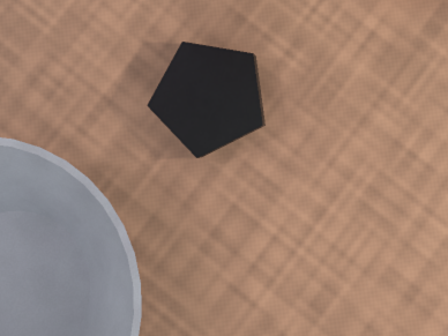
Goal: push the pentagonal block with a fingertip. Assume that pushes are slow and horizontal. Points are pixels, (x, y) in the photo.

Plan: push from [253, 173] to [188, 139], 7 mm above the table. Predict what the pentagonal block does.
It slides, and turns clockwise by about 30° (seen from above).
